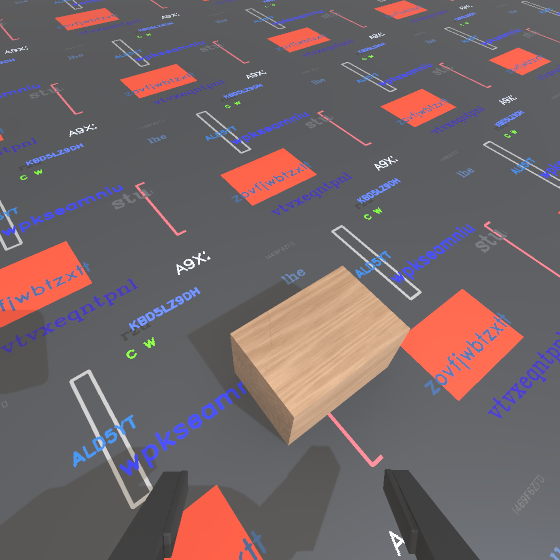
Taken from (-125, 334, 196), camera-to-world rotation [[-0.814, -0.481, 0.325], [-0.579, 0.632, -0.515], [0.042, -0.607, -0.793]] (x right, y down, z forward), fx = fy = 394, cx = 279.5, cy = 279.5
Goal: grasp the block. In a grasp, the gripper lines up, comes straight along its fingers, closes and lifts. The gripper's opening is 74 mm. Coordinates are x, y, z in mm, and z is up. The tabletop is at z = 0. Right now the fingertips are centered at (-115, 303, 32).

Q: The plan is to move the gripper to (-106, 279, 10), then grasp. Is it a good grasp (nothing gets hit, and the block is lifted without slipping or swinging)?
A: No
